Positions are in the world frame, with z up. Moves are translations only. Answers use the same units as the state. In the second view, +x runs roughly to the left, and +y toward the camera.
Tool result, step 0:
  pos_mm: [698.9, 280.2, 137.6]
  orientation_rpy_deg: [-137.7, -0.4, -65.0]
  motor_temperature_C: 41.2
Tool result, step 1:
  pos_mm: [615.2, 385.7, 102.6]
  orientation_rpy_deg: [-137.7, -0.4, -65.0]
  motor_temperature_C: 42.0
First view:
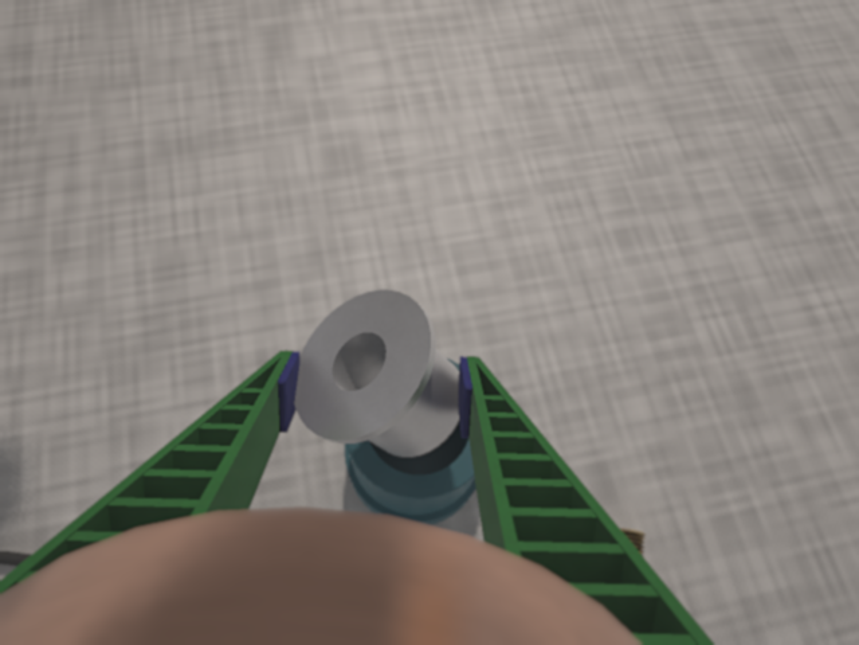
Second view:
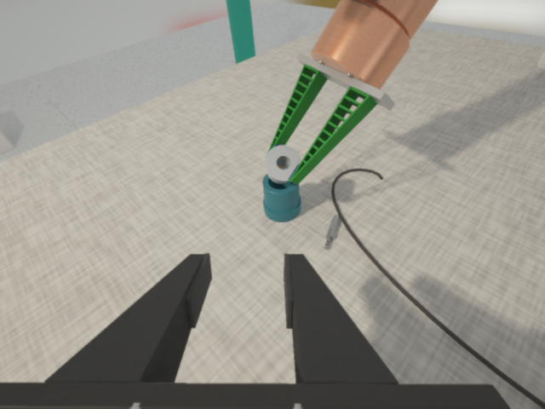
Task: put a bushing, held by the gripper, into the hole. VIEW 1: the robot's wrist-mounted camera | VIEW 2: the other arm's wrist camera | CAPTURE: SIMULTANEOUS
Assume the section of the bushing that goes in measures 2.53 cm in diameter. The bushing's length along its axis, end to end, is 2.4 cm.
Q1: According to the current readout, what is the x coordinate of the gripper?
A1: 615.2 mm
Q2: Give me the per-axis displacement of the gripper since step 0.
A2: [-83.7, 105.5, -35.0]
